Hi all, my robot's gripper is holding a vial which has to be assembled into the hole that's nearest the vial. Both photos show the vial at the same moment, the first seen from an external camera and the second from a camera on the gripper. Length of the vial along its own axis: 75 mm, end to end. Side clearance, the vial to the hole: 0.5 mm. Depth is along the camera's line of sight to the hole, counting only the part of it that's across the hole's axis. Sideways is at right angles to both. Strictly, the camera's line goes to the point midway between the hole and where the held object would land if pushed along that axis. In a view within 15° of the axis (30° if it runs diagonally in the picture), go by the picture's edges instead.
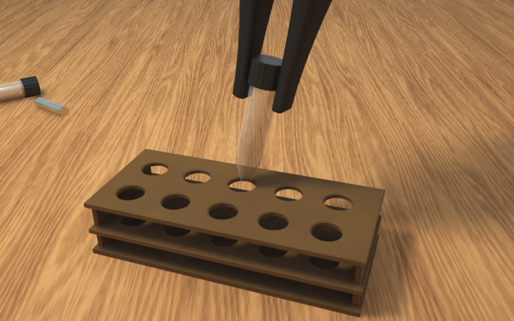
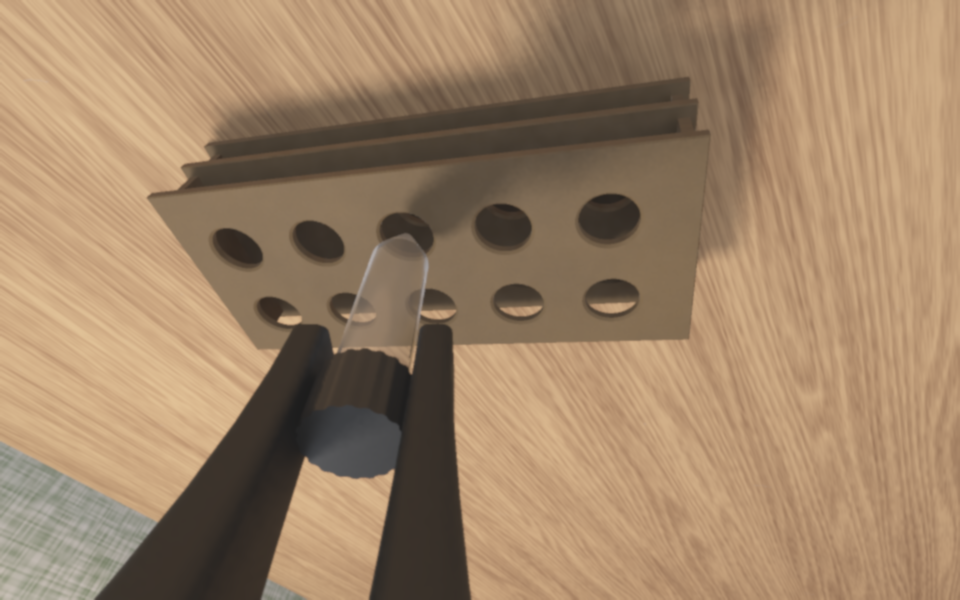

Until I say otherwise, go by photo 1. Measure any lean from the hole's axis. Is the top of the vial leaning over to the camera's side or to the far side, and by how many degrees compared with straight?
To the far side, 3 degrees.

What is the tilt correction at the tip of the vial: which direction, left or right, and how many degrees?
Right, 12°

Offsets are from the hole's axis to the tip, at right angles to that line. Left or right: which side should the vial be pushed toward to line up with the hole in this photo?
left

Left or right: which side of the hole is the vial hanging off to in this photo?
right
